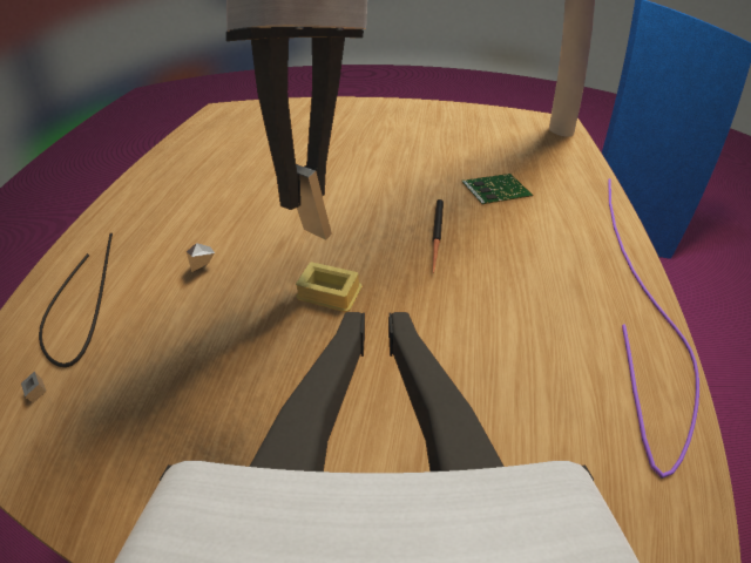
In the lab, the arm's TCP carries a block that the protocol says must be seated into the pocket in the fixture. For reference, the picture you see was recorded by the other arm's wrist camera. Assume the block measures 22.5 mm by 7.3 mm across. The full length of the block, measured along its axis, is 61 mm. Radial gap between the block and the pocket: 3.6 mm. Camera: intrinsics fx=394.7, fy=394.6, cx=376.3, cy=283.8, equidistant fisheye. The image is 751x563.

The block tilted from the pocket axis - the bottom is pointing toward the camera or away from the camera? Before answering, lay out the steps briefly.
If it were straight, the block would be seen about 53° from end-on
It's seen about 45° from end-on
Its top leans 53 - 45 = 8° toward the camera, so its bottom points away from the camera
Answer: away
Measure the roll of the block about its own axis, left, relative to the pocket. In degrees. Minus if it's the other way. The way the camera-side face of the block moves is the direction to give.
16
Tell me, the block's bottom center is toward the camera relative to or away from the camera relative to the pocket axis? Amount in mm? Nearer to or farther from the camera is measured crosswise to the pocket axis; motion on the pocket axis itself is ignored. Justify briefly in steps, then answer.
Bottom at [317, 231], pocket at [326, 278]
Gap along the axis ≈ 33.9 mm
Pushed straight in, it lands at [323, 264]
Its miss has a component of 13.9 px away from the camera
Scale that way ≈ 0.86 px/mm
Offset = 13.9 / 0.86 = 16.2 mm
Answer: away, 16.2 mm
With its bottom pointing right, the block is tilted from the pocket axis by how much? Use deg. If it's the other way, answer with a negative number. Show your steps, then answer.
Bottom at [317, 231]
50 mm back along its center line: [302, 181]
If it were straight, that would be at [308, 174]
The difference has a component of 7.0 px left
At about 1.49 px/mm, that's 7.0 / 1.49 = 4.7 mm
Its top leans asin(4.7 / 50) = 5° that way, so its bottom points right
Answer: 5
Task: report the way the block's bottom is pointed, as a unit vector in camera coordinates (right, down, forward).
[0.09, 0.57, 0.82]
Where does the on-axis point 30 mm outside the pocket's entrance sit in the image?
[322, 249]
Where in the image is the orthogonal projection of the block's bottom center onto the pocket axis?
[321, 245]
